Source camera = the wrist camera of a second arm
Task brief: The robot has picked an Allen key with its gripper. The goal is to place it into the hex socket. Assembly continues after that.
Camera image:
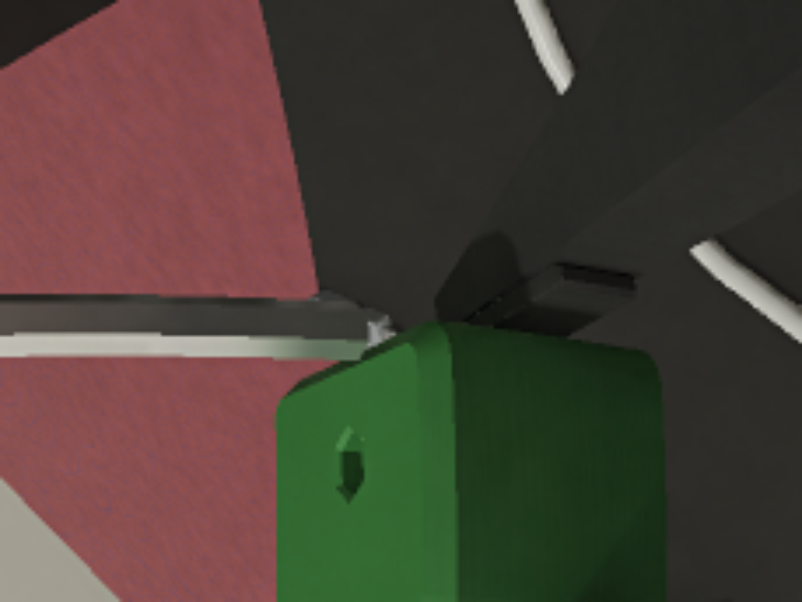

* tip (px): (359, 331)
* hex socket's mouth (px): (348, 464)
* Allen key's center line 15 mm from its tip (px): (190, 325)
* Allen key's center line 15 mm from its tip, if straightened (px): (189, 317)
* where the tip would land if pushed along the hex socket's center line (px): (362, 331)

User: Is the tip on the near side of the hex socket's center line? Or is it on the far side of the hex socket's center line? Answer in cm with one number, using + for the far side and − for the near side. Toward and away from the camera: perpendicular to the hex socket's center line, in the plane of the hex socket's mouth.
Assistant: -0.15

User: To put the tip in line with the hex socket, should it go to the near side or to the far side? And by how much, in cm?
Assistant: 0.15 cm to the far side

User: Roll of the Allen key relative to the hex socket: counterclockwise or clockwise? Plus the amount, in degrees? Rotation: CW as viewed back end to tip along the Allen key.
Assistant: Unclear from this view: somewhere between 25° clockwise and 3° counterclockwise. I'd look again from closer, or from another side.

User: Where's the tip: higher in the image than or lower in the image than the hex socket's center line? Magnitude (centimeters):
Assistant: 1.13 cm higher

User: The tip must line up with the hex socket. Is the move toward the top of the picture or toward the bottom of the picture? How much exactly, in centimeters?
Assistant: 1.13 cm down

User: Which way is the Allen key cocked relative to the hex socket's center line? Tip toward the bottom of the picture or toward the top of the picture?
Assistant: up

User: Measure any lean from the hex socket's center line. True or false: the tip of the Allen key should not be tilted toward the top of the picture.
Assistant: True
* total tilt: 3°
